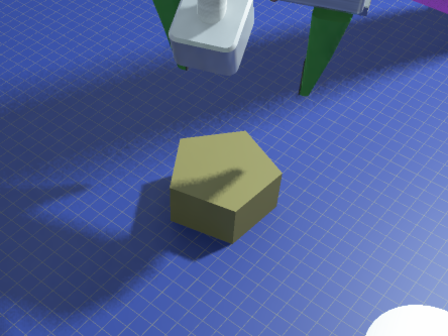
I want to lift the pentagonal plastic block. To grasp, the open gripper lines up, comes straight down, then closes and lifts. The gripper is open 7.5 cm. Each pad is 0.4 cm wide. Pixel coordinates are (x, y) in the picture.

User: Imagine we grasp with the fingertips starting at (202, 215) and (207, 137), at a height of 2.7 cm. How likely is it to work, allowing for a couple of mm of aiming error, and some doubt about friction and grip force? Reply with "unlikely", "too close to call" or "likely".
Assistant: likely
